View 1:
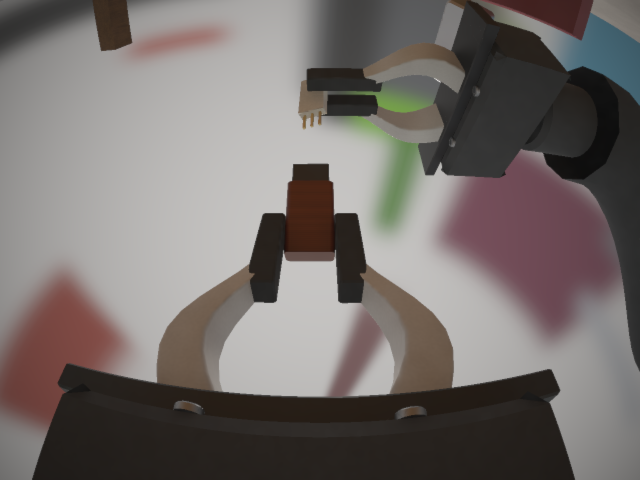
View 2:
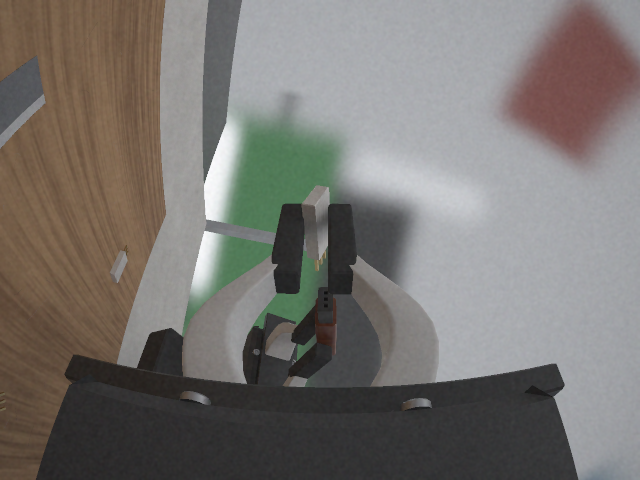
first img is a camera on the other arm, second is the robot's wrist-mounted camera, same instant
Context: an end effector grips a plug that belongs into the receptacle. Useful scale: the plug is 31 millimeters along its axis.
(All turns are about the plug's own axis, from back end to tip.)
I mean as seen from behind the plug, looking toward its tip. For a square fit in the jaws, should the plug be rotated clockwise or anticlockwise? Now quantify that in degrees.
Anticlockwise, 21 degrees
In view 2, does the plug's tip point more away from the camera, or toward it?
Away
